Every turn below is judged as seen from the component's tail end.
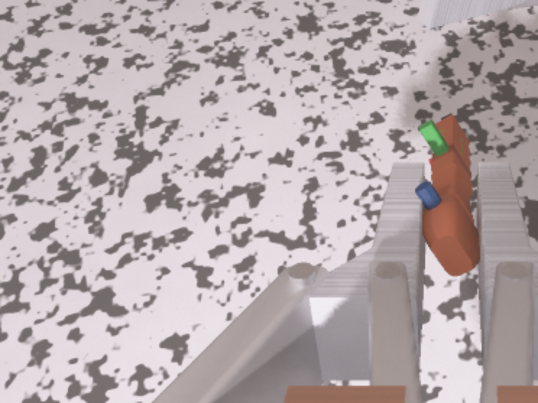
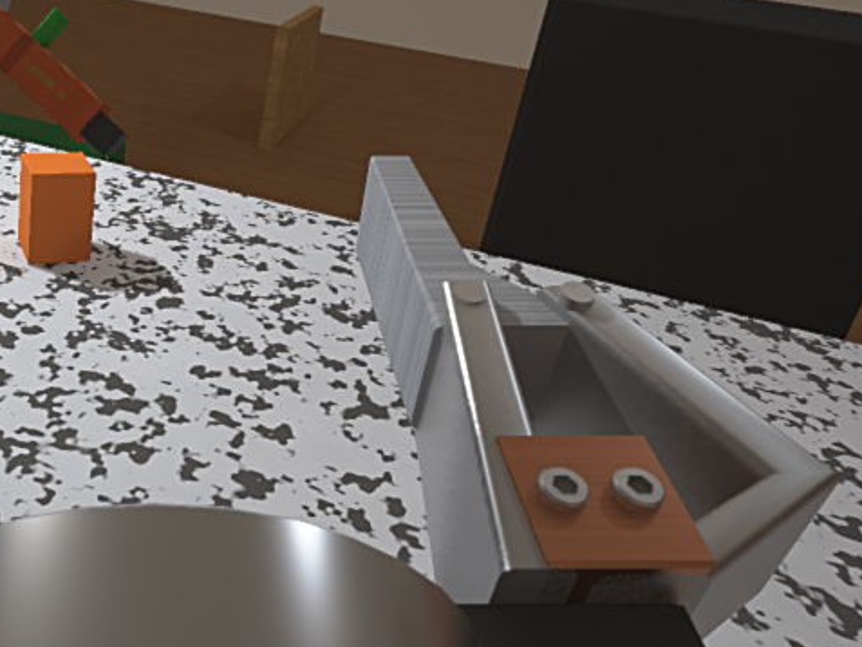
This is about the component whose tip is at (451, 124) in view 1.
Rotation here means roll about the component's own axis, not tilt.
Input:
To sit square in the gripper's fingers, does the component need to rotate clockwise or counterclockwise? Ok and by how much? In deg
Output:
29.9 degrees clockwise
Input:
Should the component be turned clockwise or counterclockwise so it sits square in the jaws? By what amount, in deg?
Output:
29.9 degrees clockwise
